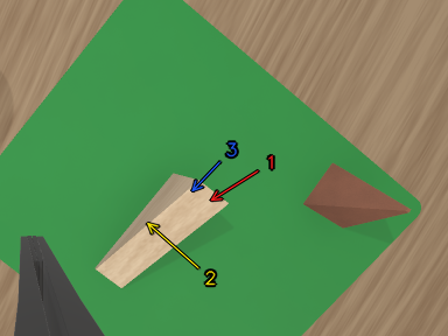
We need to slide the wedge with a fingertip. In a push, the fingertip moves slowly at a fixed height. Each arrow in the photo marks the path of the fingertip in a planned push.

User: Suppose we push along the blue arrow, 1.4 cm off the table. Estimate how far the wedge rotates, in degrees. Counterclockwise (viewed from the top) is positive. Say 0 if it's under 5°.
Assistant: 0
